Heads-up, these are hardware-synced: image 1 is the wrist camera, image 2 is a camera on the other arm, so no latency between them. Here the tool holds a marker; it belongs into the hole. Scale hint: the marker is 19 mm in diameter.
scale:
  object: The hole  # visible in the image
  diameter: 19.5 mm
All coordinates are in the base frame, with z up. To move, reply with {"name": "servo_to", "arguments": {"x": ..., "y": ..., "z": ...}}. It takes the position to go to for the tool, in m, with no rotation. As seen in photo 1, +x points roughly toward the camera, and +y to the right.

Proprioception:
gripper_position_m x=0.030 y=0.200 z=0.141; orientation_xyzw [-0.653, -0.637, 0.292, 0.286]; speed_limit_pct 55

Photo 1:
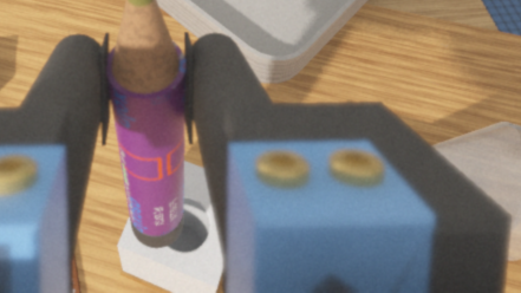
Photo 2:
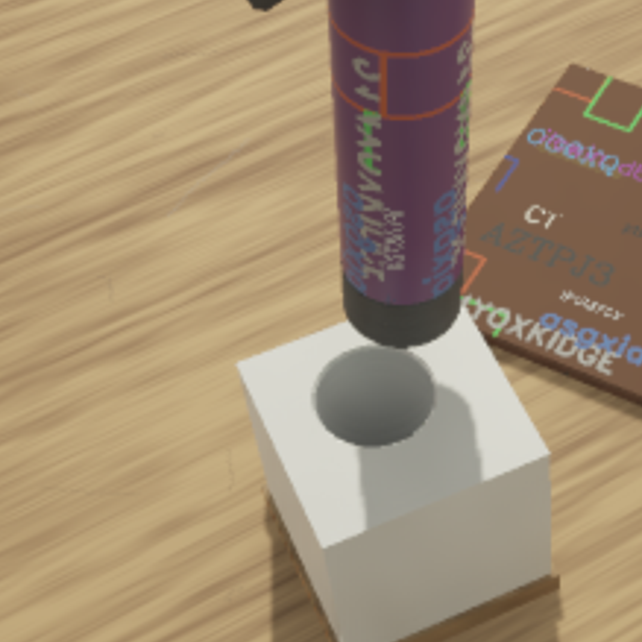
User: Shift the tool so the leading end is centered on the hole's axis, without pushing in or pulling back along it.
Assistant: {"name": "servo_to", "arguments": {"x": 0.028, "y": 0.210, "z": 0.141}}
